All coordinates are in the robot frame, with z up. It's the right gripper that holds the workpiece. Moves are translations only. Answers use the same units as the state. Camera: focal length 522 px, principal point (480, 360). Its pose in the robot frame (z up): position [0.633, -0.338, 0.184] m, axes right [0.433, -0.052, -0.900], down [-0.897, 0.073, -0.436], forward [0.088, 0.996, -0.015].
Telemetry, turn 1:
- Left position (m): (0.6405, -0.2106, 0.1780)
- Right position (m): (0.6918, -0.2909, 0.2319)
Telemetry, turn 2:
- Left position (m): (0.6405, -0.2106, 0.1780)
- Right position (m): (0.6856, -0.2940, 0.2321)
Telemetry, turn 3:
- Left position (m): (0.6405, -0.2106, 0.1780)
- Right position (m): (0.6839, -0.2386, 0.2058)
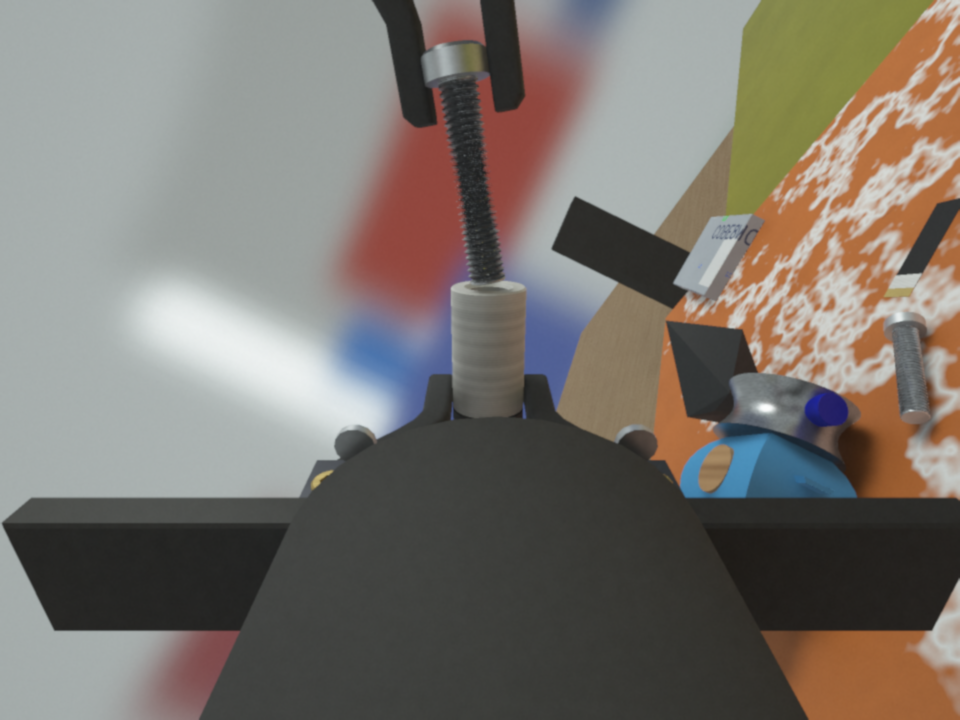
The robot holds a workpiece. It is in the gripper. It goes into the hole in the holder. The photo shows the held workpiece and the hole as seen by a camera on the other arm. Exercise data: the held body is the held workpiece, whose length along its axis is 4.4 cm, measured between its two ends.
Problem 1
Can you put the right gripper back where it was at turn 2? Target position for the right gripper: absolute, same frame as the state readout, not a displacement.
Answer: (0.6856, -0.2940, 0.2321)

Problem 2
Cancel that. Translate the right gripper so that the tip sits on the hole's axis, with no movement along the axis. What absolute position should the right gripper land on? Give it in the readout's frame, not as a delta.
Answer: (0.6853, -0.2355, 0.2060)

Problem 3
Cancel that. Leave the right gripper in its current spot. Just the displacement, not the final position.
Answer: (0.0000, 0.0000, 0.0000)
